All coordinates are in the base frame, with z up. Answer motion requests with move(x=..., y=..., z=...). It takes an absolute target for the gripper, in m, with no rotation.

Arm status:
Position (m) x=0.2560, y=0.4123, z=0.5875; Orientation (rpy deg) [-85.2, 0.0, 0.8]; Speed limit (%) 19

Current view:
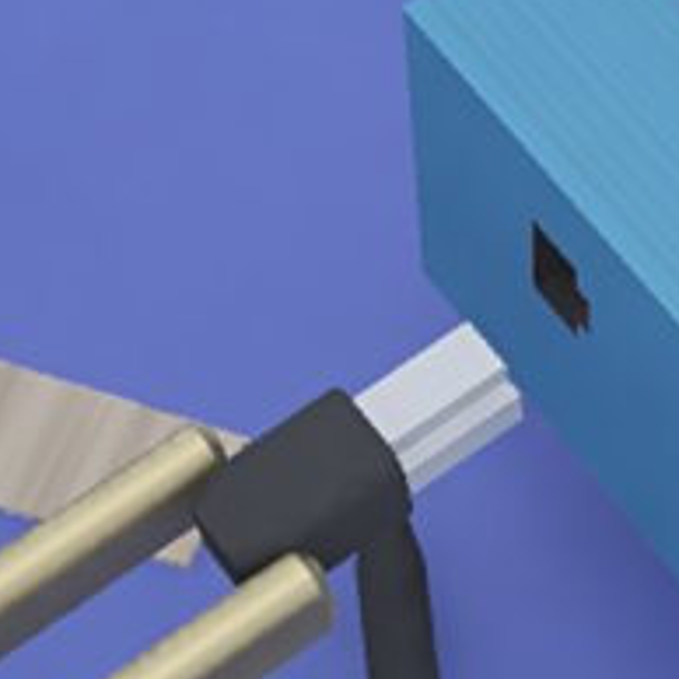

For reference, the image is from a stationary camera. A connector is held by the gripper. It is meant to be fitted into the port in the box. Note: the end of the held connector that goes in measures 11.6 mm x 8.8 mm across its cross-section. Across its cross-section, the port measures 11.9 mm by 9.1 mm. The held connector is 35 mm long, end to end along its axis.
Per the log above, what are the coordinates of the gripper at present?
x=0.2560, y=0.4123, z=0.5875
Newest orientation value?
[-85.2, 0.0, 0.8]
